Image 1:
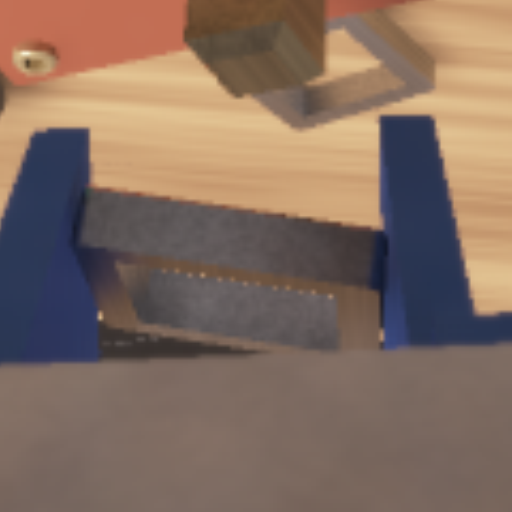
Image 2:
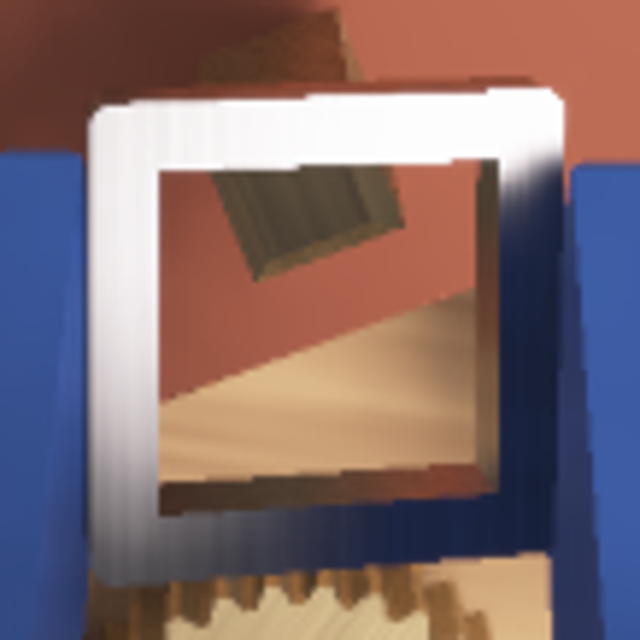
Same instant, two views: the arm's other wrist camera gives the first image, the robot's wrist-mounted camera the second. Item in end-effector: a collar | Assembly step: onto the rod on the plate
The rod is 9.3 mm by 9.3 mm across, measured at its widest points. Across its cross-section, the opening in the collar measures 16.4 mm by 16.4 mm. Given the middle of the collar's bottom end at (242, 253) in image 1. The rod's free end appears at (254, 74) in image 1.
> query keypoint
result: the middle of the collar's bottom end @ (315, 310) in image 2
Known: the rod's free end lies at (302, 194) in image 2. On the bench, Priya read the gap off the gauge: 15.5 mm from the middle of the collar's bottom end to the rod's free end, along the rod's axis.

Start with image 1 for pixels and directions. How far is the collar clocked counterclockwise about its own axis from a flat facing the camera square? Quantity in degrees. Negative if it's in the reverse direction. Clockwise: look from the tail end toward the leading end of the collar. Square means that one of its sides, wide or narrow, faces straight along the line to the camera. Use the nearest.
7
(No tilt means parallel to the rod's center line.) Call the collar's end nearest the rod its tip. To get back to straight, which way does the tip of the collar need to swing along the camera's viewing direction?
Away from the camera
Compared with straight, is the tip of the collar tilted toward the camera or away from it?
The tip is tilted 9° toward the camera.
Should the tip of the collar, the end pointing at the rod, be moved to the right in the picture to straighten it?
No
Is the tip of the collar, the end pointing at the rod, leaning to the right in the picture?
Yes
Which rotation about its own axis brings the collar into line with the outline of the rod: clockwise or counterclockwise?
Counterclockwise
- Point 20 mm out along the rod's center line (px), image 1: (242, 310)
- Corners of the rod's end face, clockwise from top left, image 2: (232, 165), (333, 127), (371, 222), (271, 260)
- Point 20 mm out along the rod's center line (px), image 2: (314, 348)
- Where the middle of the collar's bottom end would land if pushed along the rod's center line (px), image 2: (305, 195)
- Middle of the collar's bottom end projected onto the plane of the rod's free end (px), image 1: (252, 74)
